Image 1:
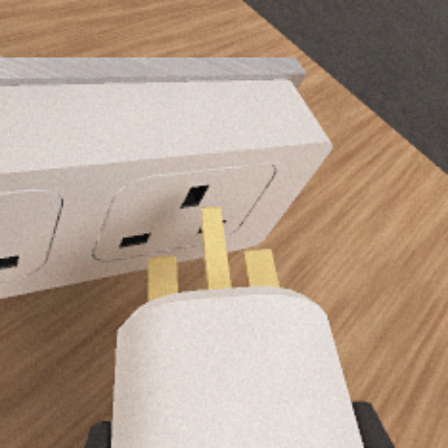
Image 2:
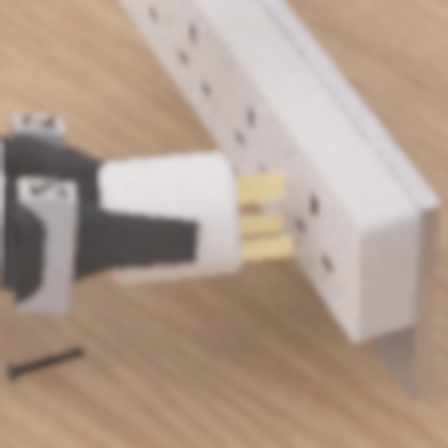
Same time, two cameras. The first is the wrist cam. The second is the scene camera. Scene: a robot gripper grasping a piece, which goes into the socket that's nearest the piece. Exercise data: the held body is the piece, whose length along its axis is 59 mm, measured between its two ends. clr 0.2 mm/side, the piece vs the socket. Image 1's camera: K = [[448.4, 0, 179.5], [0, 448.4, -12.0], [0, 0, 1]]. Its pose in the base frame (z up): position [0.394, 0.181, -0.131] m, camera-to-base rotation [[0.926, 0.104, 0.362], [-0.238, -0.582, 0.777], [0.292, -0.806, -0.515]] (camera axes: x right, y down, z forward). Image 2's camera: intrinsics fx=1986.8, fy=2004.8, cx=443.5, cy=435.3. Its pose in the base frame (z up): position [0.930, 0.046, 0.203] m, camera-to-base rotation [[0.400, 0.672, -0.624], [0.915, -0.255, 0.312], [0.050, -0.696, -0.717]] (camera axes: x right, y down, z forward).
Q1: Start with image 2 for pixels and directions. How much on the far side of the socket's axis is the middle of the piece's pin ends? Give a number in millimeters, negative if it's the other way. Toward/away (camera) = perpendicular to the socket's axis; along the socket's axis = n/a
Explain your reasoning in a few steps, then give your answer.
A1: Image 2: tip at [285, 206], socket at [314, 223]
Image 1: tip at [210, 234], socket at [185, 213]
Let g be the gap along the axis, d the offset away from image 2's camera, and s the offset downward in image 2
s ≈ -8.1 mm
In image 2 it looks 7.9 mm out along the axis: 0.95 g + 0.32 d = 7.9
In image 1 it looks 3.8 mm across the axis (right is positive): -0.96 d + 0.27 s = 3.8
Solving: g = 10.4 mm, d = -6.2 mm
=> -6.2
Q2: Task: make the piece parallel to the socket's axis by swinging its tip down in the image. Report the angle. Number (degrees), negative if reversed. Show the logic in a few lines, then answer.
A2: Tip at [285, 206]
30 mm back along its center line: [196, 215]
If it were straight, that would be at [202, 230]
The difference has a component of 15.8 px up in the image
At about 3.07 px/mm, that's 15.8 / 3.07 = 5.1 mm
Its rear end leans asin(5.1 / 30) = 10° that way, so its tip points down in the image
=> -10
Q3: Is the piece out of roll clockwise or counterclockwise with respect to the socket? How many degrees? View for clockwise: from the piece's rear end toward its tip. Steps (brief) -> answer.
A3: Across its tip, its midline runs from [283, 173] to [287, 238]
Matched to the socket, that would run from [284, 179] to [285, 232]
So it's rolled about 19° counterclockwise
=> Counterclockwise, 19°
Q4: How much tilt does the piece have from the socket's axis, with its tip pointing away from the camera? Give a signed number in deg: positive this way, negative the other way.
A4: -11
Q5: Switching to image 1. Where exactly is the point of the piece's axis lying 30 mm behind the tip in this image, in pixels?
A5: [230, 417]
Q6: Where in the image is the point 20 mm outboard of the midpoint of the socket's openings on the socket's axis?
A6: [213, 302]
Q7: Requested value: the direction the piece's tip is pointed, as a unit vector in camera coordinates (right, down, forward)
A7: [-0.05, -0.55, 0.83]
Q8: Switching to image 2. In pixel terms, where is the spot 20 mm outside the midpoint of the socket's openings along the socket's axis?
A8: [260, 239]
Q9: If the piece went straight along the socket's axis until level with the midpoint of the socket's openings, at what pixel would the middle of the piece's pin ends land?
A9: [313, 198]
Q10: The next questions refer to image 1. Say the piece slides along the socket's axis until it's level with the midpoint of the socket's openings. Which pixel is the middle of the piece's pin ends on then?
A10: [195, 190]
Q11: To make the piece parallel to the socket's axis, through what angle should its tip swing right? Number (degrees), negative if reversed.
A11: -13
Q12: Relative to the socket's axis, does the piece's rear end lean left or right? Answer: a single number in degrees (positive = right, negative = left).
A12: -13
